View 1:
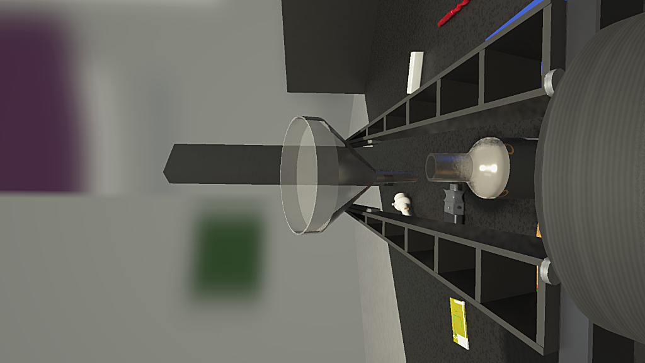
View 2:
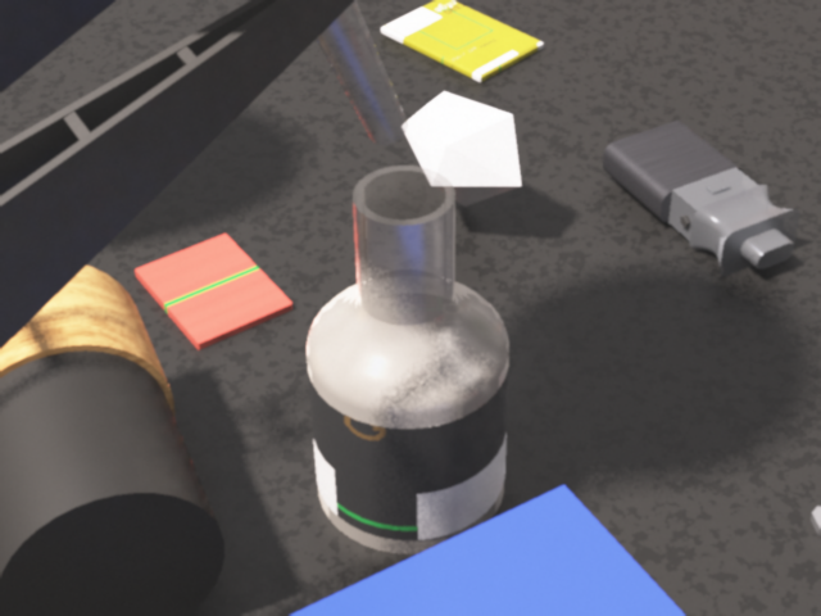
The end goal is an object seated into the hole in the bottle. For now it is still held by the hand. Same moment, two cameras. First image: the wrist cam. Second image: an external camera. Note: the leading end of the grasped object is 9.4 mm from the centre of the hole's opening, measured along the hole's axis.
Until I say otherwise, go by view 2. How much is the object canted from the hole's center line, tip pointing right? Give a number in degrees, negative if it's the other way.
18
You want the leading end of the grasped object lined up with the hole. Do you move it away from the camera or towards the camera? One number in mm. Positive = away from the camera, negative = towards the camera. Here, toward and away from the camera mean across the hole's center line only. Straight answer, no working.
-5.3
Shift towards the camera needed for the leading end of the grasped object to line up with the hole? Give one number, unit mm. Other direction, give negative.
5.3
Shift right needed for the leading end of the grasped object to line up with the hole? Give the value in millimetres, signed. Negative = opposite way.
2.1
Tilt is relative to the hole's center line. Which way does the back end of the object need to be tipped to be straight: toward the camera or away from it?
The back end needs to be tipped away from the camera.
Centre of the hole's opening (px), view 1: (430, 167)
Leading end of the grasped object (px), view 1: (414, 176)
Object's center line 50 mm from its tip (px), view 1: (340, 175)
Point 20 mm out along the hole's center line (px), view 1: (397, 166)
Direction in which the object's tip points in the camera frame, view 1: [0.92, 0.00, 0.39]
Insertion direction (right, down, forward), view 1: [1.00, 0.01, 0.04]
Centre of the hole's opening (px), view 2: (403, 194)
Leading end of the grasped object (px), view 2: (389, 130)
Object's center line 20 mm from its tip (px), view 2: (346, 42)
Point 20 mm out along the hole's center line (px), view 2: (401, 92)
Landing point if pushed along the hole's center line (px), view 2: (390, 177)
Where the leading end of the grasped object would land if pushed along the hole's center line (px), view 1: (430, 176)
